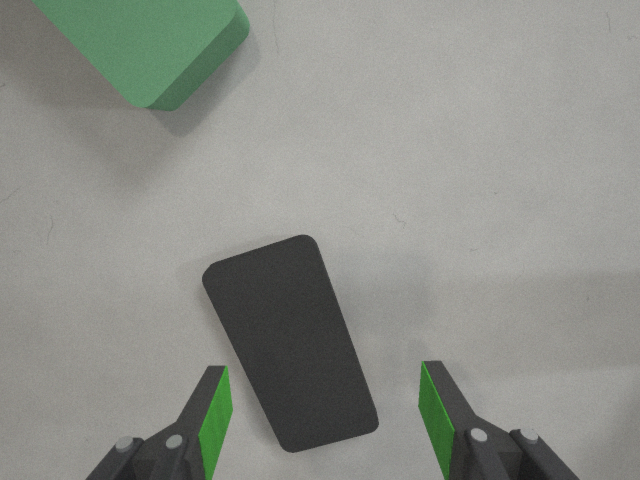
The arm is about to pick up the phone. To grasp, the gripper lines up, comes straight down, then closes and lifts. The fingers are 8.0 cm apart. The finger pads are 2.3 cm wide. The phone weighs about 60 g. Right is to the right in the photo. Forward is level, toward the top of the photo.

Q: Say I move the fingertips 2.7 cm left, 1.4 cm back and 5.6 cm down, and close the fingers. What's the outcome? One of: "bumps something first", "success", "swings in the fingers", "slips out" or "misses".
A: bumps something first
